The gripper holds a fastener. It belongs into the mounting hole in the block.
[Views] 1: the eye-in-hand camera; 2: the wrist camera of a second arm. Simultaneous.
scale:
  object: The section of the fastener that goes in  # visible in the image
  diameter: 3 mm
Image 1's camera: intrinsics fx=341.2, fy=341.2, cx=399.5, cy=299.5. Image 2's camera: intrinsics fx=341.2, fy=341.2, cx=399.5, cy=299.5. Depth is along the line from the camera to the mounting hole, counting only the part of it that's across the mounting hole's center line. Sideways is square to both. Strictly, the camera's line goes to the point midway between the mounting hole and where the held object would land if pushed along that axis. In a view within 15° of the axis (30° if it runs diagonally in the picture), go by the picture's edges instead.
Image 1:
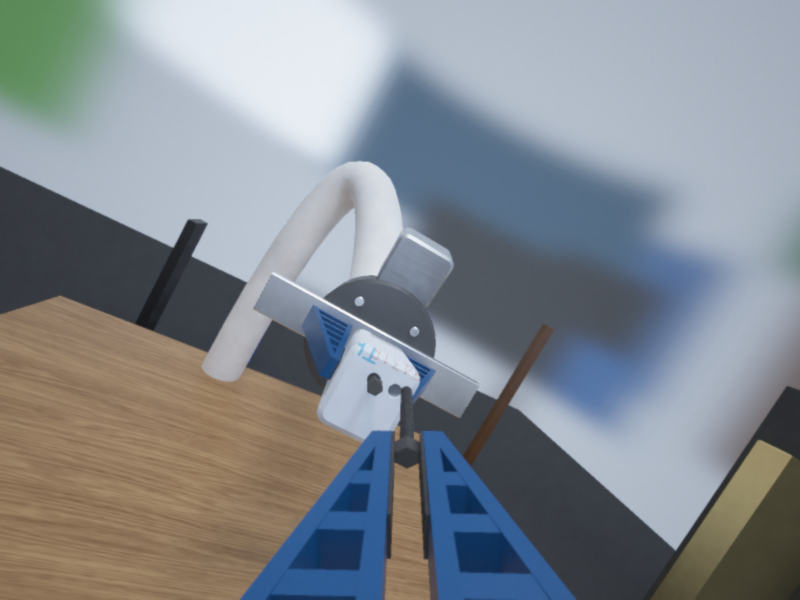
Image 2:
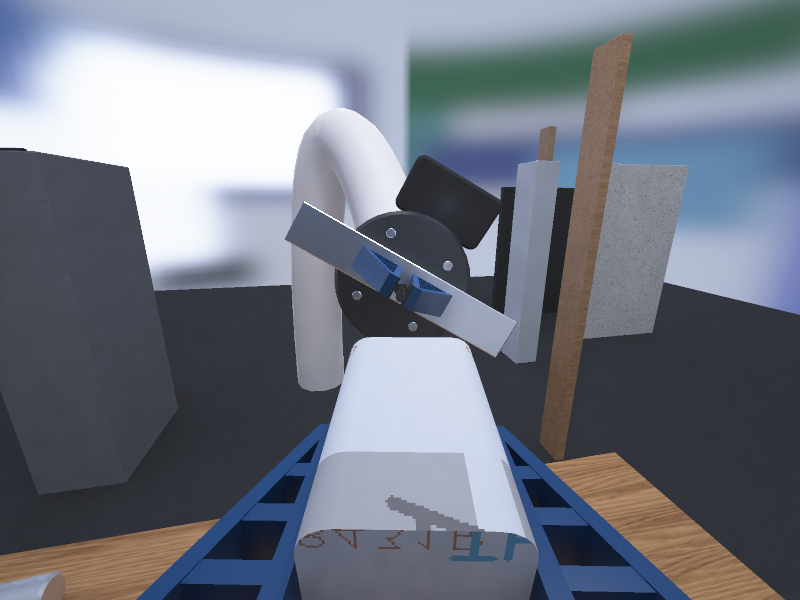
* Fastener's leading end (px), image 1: (406, 390)
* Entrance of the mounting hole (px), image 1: (394, 390)
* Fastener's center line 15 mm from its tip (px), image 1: (406, 427)
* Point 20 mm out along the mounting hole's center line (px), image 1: (402, 412)
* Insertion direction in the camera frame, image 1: [-0.12, -0.02, 0.99]
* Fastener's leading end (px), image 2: (400, 297)
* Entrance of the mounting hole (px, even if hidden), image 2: (382, 368)
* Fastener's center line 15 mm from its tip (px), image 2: (401, 292)
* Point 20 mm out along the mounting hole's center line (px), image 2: (387, 328)
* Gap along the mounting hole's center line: 26.6 mm
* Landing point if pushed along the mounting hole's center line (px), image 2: (398, 342)
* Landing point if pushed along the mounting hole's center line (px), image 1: (395, 367)
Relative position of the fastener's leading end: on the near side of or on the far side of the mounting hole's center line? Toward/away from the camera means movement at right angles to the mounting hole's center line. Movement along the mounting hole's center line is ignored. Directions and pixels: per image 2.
Near side
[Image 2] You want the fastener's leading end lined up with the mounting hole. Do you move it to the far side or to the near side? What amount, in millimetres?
7.1 mm to the far side
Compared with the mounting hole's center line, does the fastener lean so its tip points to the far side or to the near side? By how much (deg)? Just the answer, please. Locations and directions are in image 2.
15° to the near side
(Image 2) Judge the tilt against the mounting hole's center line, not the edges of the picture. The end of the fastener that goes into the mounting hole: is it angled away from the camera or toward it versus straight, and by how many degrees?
Toward the camera, 15°
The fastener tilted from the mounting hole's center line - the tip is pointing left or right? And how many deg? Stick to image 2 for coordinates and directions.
1° left
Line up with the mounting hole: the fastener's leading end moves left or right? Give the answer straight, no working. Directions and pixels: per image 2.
Left
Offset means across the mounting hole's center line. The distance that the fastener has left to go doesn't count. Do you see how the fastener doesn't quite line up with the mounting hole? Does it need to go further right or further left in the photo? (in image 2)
It needs to go further left.
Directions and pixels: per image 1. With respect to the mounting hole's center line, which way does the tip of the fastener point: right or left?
Right
